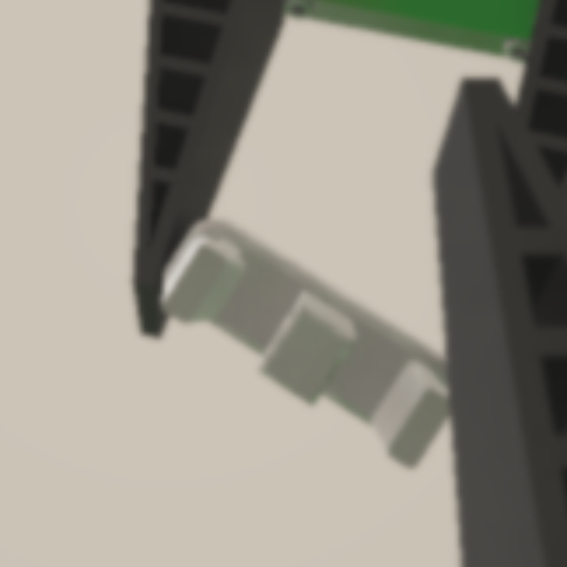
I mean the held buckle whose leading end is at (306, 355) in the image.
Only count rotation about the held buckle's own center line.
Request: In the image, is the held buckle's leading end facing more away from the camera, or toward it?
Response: Toward

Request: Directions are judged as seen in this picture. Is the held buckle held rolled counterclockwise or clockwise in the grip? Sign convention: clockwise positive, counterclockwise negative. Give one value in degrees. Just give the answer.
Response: +19

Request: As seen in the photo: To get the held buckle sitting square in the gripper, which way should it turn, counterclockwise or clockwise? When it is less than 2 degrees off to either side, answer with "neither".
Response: Counterclockwise

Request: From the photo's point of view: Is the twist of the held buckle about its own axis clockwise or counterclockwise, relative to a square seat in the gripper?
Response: Clockwise
